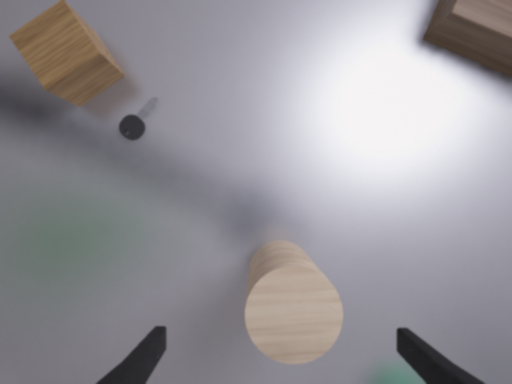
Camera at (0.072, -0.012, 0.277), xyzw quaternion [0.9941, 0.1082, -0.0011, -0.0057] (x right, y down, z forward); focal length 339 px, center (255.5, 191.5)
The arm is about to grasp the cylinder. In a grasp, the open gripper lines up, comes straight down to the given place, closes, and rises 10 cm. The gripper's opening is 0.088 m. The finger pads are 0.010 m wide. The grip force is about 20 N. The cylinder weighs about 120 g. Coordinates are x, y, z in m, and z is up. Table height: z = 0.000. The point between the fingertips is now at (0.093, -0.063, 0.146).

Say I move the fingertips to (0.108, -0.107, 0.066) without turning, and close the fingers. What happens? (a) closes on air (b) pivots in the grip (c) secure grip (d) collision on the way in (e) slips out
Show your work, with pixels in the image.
Open fingertips: (208, 358) and (351, 359)
Their height above the table: 0.066 m
Way in: clear.
Between the pads: nothing. They close 0.008 m to the side of it.
Answer: a
